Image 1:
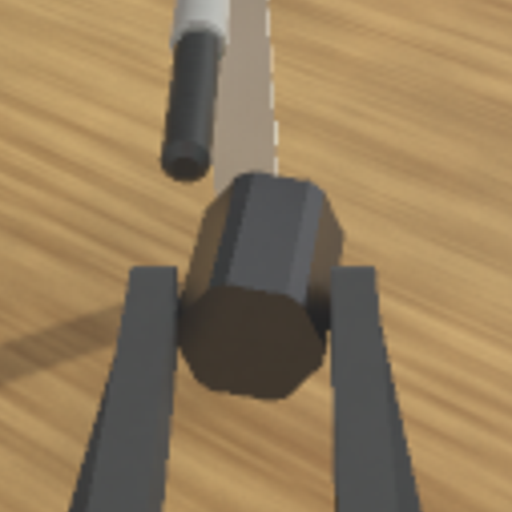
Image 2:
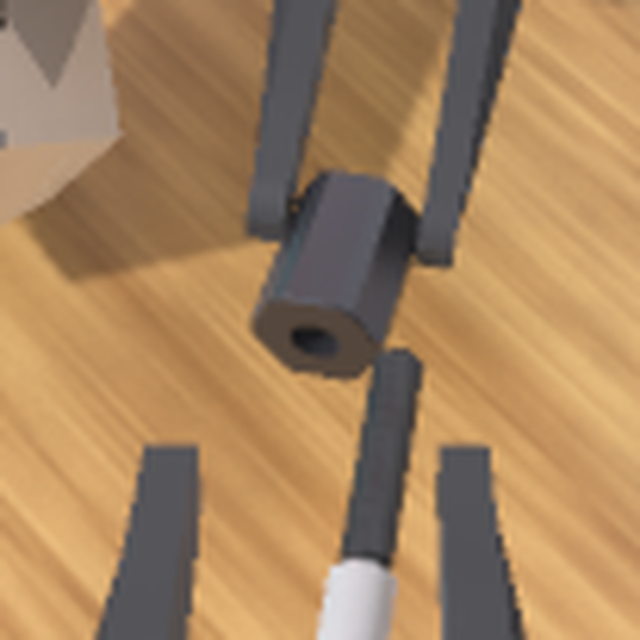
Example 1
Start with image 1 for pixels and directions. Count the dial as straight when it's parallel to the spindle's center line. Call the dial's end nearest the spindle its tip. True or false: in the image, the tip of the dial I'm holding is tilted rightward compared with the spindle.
True

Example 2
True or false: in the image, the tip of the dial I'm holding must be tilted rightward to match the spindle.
False

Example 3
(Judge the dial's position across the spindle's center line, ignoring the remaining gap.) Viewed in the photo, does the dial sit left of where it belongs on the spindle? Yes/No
No

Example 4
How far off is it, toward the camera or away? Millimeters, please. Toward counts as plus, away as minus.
-4.7 mm

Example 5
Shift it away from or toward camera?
Toward
